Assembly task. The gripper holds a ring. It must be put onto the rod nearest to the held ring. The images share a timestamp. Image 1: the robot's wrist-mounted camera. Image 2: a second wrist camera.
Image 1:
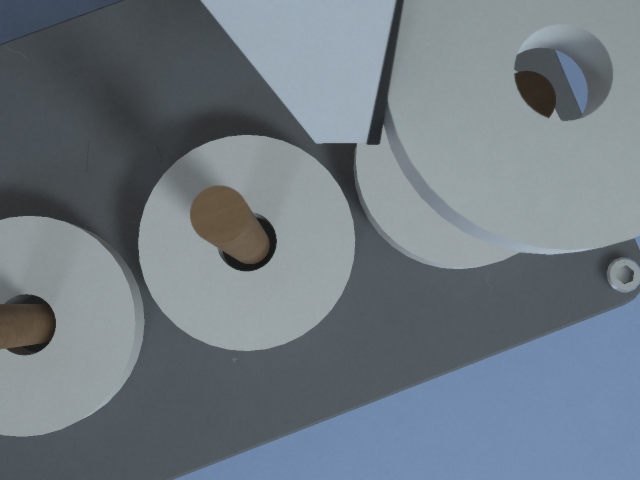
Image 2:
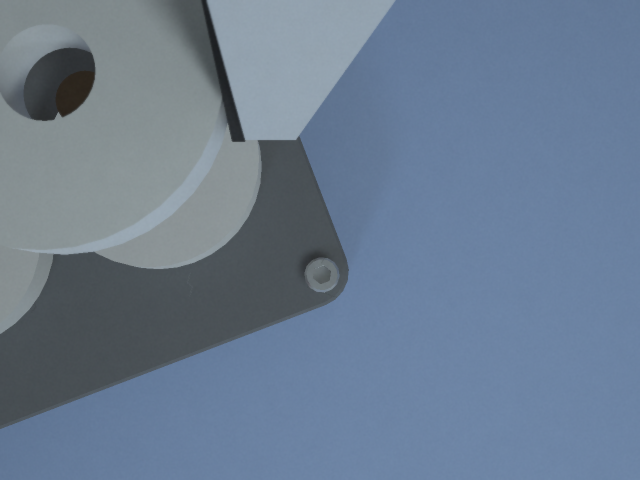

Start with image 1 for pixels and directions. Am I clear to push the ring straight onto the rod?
Yes. It's lined up and straight, so guide it straight on.
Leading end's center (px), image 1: (542, 91)
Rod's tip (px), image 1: (527, 98)
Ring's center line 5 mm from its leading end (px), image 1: (556, 78)
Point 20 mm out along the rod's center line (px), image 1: (588, 40)
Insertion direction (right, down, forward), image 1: [0.00, 0.09, 1.00]
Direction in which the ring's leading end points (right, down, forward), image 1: [0.00, 0.09, 1.00]
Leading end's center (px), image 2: (68, 91)
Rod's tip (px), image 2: (84, 98)
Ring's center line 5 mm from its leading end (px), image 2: (53, 78)
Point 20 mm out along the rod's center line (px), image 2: (20, 40)
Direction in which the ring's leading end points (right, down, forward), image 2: [0.00, 0.09, 1.00]
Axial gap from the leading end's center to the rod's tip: 5.8 mm
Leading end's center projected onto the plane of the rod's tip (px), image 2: (84, 105)
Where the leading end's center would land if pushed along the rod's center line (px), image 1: (527, 105)
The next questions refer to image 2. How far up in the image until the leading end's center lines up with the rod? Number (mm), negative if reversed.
0.9
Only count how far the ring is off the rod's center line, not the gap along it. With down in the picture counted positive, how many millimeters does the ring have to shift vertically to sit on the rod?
-0.9 mm
